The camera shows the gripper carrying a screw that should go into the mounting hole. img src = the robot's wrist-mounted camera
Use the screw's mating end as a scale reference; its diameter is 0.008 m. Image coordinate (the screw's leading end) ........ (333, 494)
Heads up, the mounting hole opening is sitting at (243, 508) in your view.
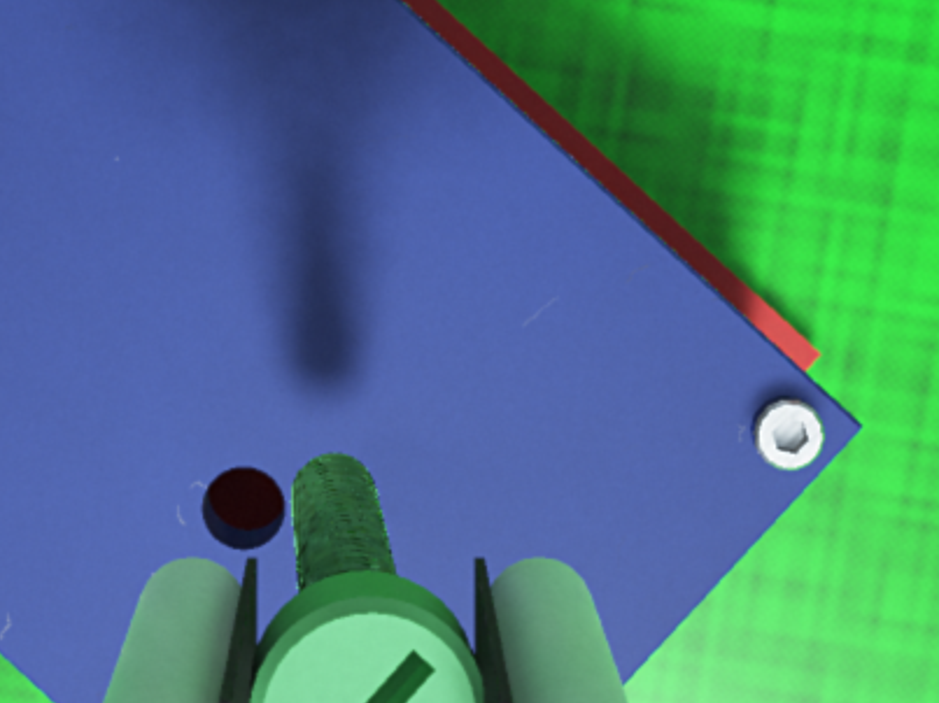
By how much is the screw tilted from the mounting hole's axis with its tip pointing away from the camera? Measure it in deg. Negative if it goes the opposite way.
+2

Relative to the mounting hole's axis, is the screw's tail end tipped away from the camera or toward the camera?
Toward

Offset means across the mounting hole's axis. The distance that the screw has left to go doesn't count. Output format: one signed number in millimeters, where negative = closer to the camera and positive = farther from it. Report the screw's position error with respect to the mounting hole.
-6.5

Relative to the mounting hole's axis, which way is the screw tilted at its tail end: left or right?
Right

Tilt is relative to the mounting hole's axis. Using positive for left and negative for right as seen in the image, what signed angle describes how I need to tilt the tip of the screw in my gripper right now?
-4°
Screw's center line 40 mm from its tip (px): (359, 659)
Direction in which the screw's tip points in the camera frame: [-0.06, 0.02, 1.00]
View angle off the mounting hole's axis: 18 degrees

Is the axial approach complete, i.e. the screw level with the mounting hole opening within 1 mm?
No
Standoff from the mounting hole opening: 12.2 mm
